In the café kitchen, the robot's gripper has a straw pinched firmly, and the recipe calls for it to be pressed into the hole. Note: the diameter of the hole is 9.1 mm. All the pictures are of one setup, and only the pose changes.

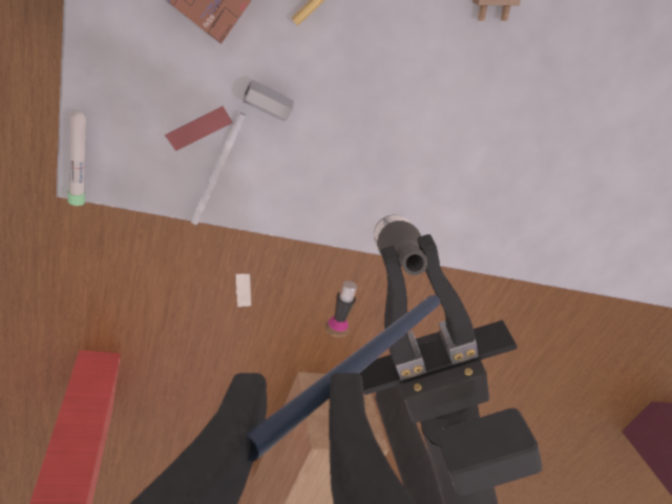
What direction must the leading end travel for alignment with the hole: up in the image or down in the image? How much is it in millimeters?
4.7 mm up
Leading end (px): (433, 301)
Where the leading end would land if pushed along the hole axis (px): (413, 272)

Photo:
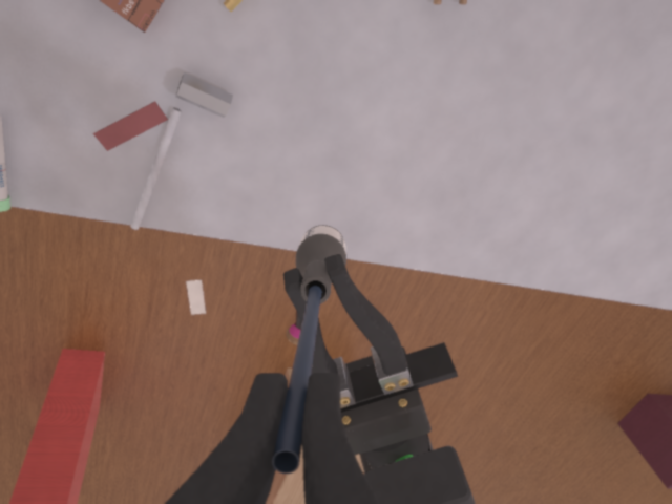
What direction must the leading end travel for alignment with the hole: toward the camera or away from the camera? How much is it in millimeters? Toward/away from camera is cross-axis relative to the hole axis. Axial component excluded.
0.0 mm
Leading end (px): (315, 292)
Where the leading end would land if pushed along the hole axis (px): (315, 290)

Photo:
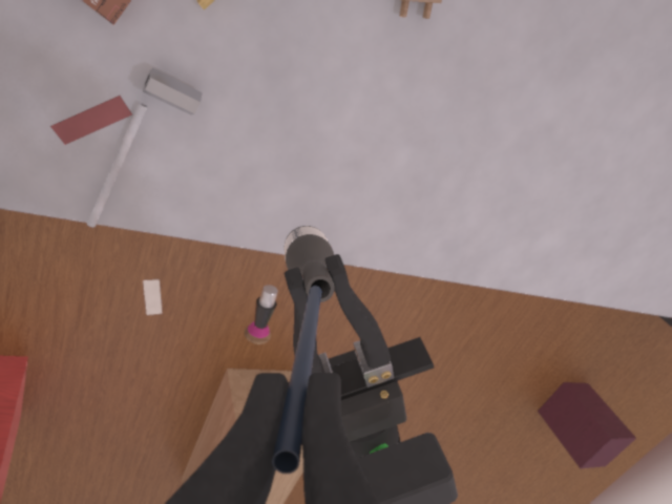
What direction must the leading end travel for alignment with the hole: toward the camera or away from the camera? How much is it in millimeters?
3.1 mm away
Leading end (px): (315, 292)
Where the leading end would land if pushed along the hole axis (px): (313, 284)
